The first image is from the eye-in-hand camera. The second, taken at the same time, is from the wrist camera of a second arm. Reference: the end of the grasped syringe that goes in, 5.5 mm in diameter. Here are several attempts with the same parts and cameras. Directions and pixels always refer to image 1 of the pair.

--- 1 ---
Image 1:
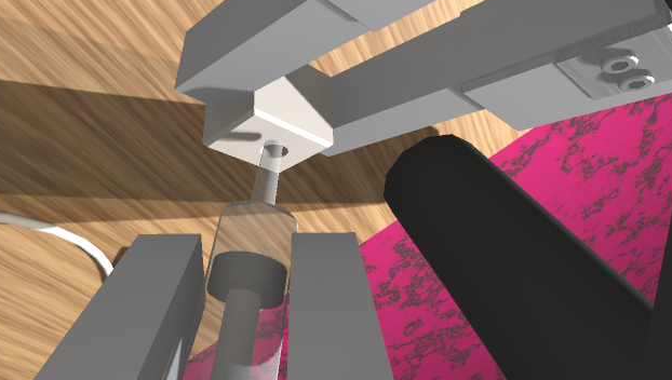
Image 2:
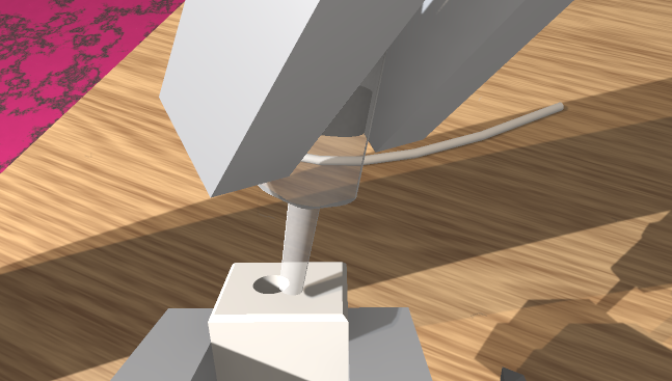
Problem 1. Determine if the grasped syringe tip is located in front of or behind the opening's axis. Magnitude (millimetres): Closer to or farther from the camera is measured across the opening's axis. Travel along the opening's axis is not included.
7 mm in front
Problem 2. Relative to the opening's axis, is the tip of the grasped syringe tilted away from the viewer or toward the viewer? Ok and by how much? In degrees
7 deg away
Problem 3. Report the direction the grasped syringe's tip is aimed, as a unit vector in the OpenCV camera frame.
[0.14, -0.81, 0.57]

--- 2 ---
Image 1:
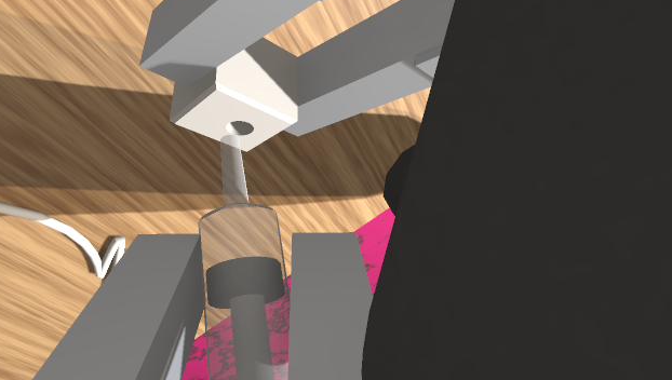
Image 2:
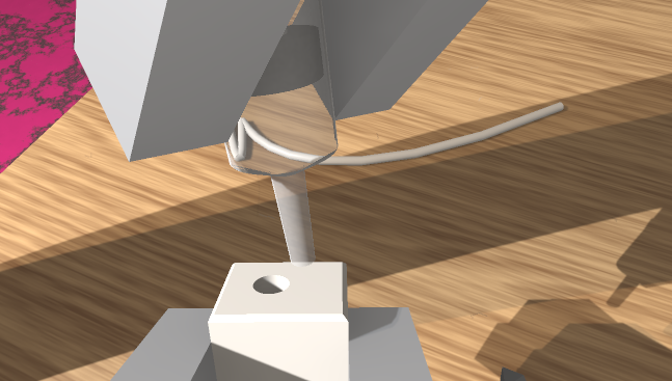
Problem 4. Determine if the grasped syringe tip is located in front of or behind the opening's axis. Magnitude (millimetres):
9 mm in front
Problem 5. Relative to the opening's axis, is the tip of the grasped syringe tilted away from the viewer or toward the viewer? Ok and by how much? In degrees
2 deg away
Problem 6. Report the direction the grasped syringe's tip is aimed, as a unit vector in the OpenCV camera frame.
[-0.14, -0.86, 0.48]

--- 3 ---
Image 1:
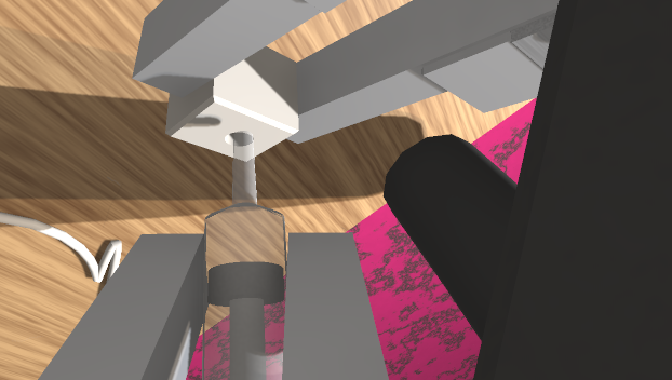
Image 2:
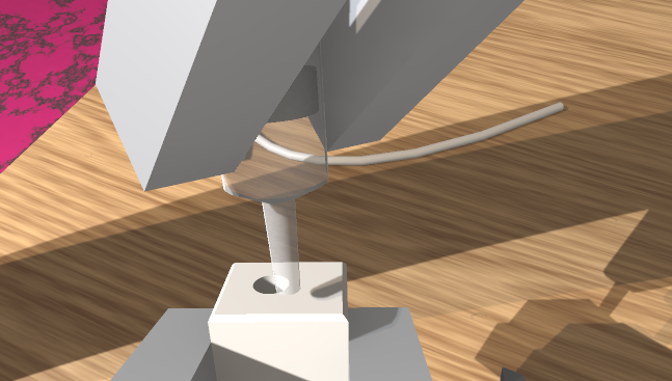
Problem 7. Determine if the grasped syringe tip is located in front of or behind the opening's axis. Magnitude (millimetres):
9 mm in front
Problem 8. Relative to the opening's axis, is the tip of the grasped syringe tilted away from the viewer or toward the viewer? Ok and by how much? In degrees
1 deg toward
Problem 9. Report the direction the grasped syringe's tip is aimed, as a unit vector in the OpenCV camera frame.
[-0.05, -0.90, 0.42]

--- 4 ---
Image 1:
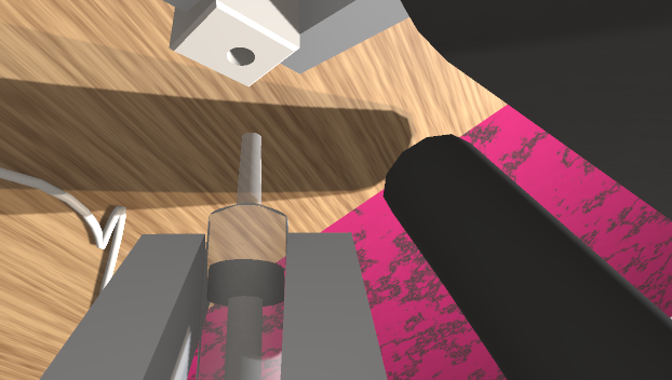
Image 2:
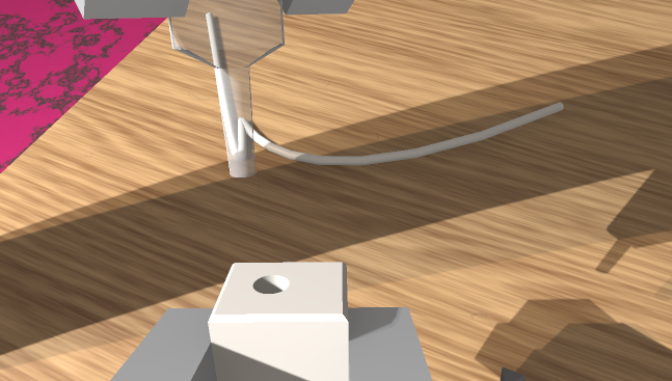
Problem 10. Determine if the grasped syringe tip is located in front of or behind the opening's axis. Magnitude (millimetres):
0 mm
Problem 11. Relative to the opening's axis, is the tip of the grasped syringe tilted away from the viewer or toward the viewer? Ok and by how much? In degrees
0 deg
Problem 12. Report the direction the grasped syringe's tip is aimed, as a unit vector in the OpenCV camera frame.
[0.00, -0.88, 0.47]
